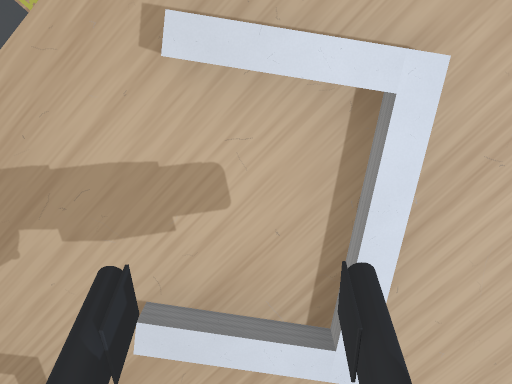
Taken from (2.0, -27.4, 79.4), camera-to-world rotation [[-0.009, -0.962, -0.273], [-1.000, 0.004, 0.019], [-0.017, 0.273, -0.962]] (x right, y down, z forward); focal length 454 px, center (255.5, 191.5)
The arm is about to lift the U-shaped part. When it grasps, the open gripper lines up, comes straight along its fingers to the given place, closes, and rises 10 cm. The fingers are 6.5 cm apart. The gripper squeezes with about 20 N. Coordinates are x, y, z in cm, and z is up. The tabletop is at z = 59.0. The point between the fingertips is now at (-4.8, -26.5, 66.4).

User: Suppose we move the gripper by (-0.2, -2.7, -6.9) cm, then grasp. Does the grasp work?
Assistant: No.

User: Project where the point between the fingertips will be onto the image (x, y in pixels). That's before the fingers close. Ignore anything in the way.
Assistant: (303, 220)

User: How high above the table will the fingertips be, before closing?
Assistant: 0.5 cm

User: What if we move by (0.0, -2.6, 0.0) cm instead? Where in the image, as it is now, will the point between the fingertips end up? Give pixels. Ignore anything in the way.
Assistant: (317, 288)

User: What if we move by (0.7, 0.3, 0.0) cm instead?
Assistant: (225, 267)

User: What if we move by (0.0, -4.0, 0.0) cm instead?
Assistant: (364, 288)

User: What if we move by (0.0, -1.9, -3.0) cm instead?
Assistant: (291, 251)

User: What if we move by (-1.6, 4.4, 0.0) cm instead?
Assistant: (104, 331)

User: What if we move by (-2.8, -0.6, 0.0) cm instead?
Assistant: (256, 365)
